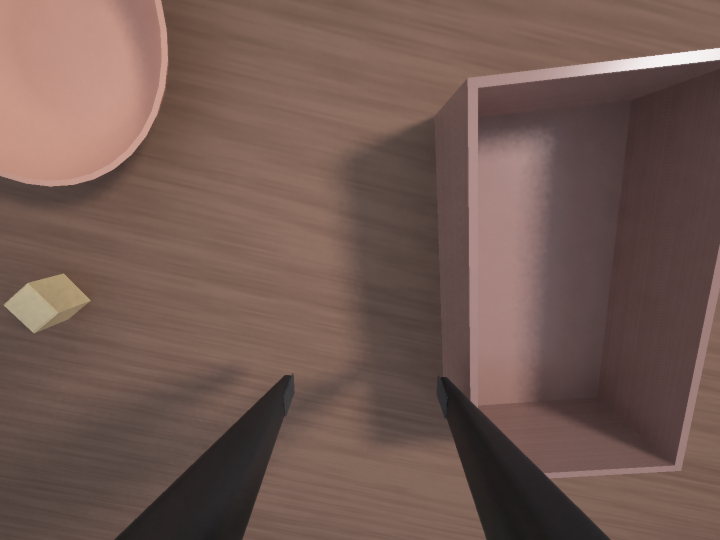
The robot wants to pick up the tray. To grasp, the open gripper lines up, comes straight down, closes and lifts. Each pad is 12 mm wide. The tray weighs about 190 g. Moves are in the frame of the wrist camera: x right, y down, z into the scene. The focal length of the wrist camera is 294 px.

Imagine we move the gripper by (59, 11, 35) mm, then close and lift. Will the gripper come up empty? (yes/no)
no

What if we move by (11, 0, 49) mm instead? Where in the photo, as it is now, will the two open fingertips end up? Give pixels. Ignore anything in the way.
(324, 357) and (434, 358)

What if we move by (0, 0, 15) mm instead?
(299, 373) and (430, 375)

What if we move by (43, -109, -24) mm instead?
(373, 175) and (540, 175)

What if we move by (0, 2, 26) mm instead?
(303, 370) and (426, 372)
